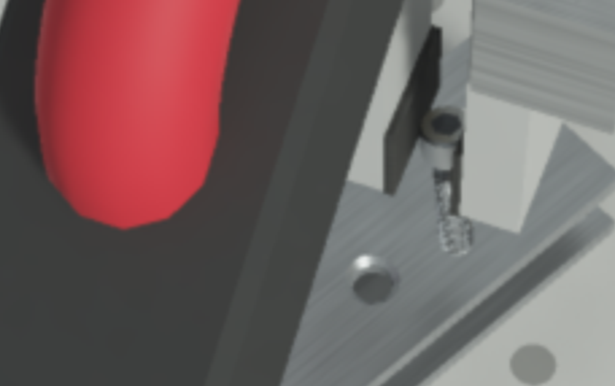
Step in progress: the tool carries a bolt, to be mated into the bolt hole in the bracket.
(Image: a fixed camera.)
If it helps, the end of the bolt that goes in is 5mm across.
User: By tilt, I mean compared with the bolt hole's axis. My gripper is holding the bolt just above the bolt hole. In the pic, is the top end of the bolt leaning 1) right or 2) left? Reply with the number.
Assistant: 2

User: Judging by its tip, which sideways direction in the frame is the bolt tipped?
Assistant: Right

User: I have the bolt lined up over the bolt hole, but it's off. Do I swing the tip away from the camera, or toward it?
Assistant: Away from the camera.

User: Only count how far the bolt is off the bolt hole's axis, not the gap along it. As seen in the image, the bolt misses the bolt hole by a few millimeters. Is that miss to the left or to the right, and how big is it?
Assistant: To the right, 11.9 mm

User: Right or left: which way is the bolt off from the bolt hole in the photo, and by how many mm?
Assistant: Right, 11.9 mm

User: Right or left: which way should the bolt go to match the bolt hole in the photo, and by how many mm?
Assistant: Left, 11.9 mm

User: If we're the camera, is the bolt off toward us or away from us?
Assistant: away from us
